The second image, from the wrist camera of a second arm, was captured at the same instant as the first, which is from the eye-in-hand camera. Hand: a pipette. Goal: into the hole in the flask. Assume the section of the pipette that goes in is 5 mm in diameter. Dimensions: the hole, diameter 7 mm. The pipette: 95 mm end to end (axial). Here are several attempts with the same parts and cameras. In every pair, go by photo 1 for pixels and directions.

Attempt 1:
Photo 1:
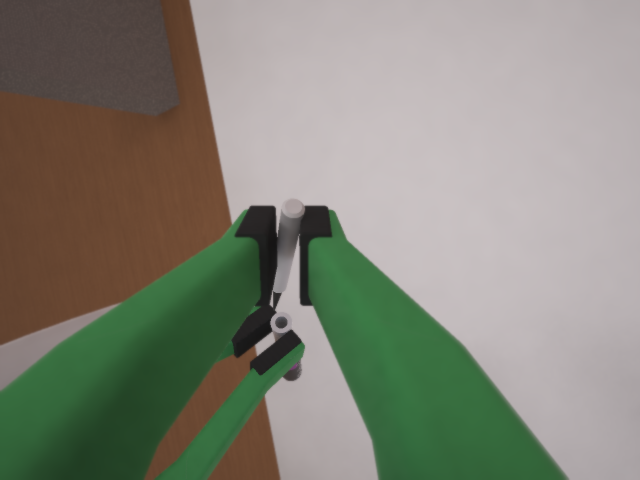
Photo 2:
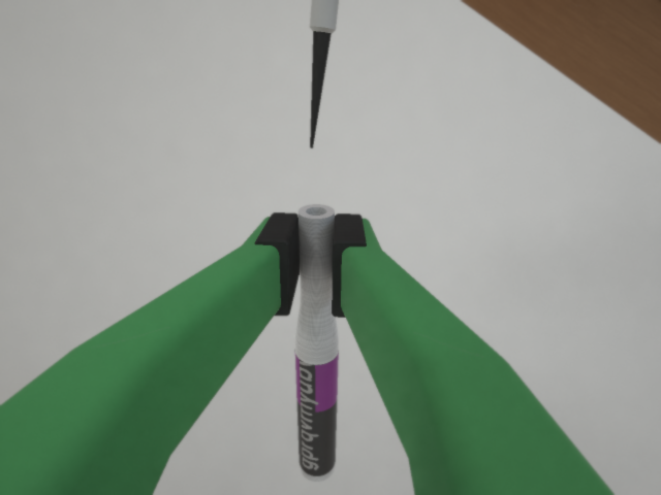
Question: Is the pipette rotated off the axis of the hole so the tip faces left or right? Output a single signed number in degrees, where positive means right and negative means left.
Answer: -8
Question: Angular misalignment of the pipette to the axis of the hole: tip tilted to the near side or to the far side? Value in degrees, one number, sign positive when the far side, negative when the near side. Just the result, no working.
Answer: +2
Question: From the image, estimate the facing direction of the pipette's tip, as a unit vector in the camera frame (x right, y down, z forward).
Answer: [-0.16, 0.48, 0.86]

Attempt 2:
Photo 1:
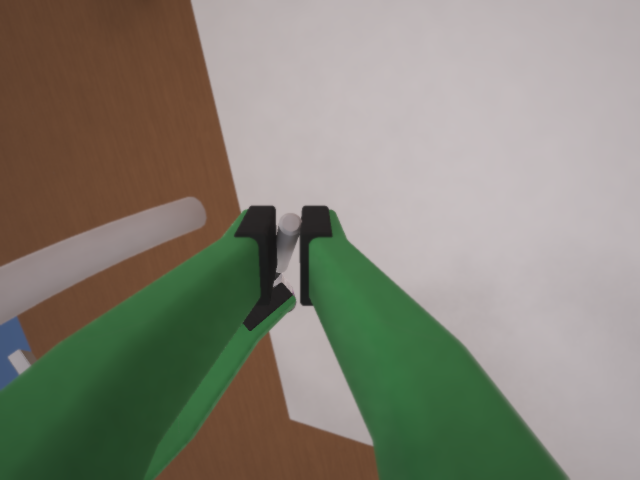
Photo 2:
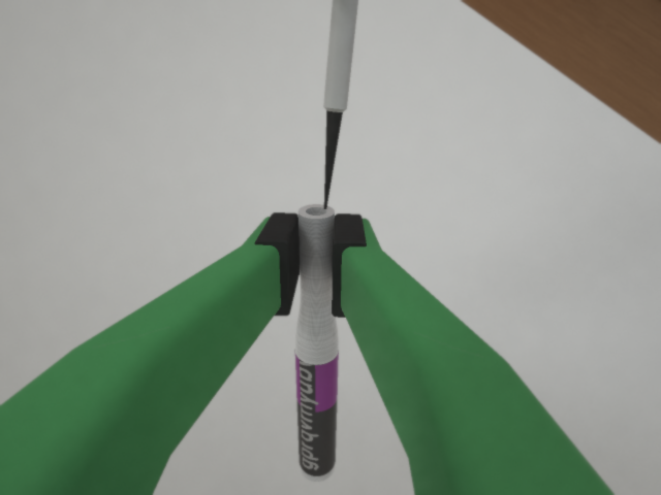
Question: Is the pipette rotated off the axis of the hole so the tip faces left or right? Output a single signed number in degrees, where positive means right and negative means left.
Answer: -7
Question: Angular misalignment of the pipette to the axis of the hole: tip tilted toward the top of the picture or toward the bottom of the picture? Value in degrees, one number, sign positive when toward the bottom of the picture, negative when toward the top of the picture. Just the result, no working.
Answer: 0
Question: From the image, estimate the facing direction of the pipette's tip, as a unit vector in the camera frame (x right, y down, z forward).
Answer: [-0.15, 0.26, 0.95]

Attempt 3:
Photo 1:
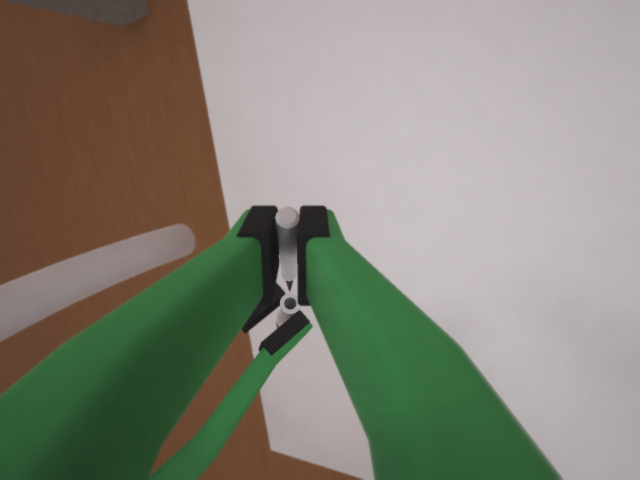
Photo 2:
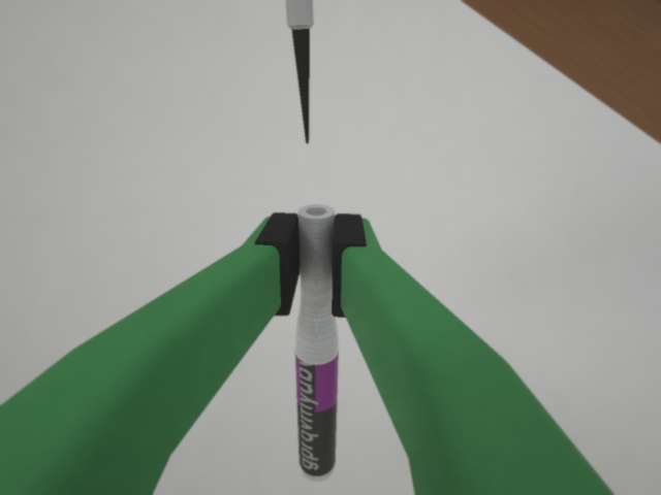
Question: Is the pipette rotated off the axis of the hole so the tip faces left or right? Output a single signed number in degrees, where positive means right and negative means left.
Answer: +2
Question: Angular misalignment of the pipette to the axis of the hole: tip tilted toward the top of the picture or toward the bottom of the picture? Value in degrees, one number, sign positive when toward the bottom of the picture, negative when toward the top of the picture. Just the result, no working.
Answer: +2
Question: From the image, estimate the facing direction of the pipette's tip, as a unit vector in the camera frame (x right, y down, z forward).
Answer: [-0.06, 0.35, 0.93]

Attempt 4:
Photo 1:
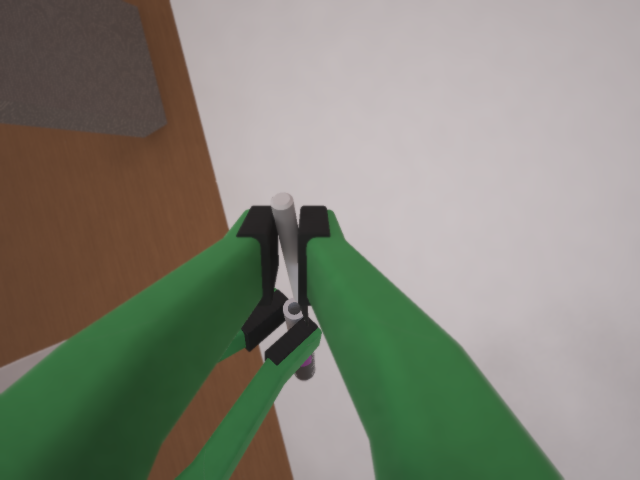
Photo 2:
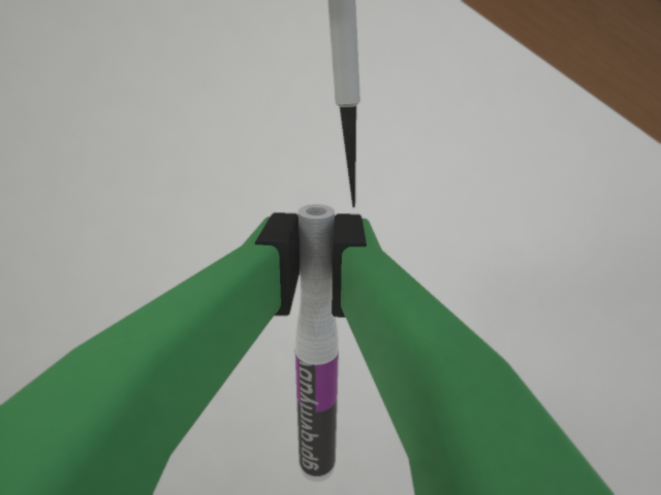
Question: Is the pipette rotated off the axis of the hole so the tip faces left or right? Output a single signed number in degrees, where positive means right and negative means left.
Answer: +2
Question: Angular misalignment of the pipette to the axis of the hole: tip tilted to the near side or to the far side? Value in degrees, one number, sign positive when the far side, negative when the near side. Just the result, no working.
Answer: -5
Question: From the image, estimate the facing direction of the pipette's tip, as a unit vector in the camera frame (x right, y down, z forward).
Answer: [0.06, 0.58, 0.81]

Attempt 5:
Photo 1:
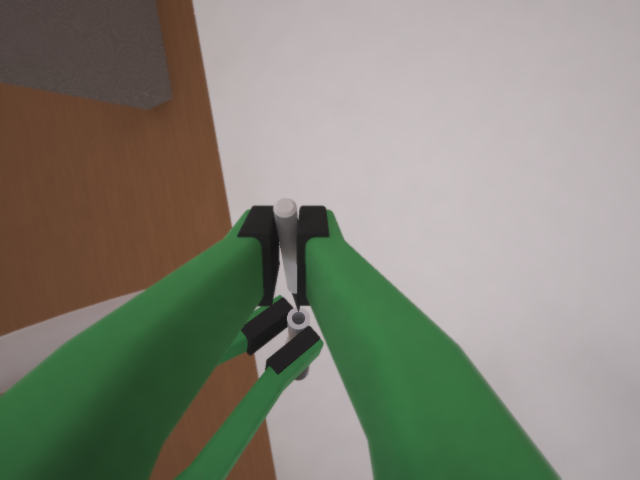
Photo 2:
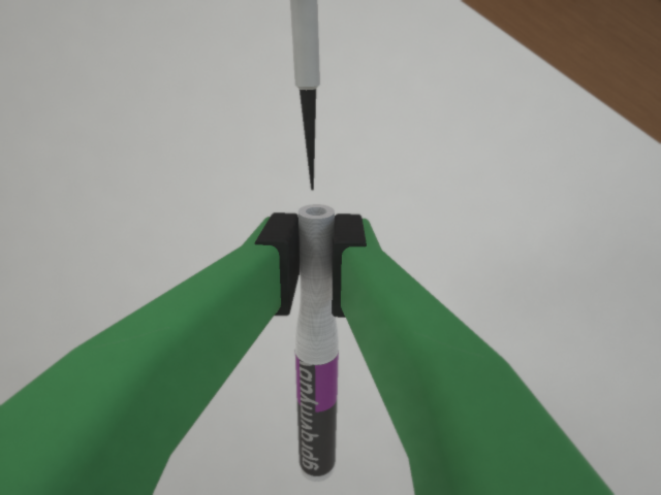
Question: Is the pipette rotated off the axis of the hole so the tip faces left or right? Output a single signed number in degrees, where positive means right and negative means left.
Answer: +3
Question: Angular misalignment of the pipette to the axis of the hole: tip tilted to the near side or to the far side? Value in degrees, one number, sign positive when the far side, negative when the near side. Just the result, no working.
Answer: 0
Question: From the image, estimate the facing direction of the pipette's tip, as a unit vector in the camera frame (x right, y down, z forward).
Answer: [0.00, 0.49, 0.87]

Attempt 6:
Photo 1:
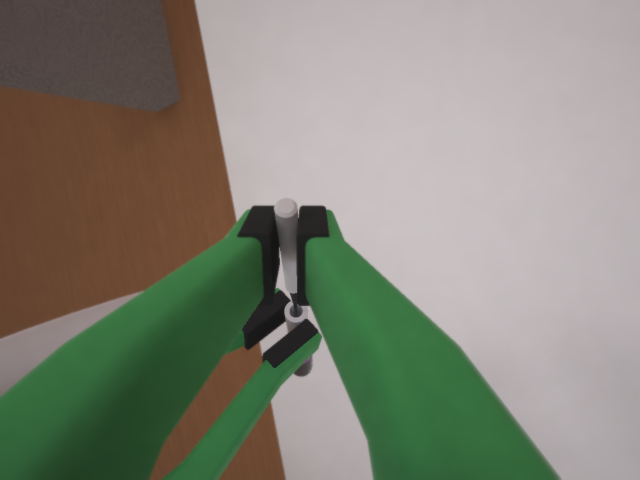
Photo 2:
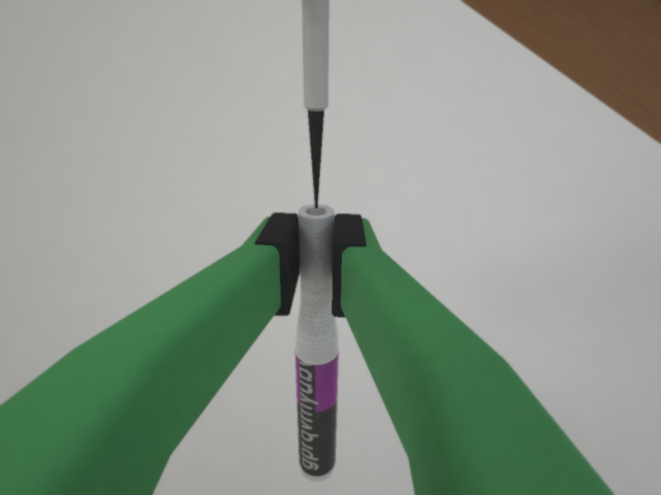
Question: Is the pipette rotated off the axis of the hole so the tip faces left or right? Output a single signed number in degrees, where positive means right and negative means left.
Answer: 0
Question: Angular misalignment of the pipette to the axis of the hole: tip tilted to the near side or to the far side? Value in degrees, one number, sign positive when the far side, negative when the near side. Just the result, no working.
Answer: 0
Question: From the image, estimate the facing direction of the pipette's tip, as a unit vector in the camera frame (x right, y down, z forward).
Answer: [-0.02, 0.49, 0.87]
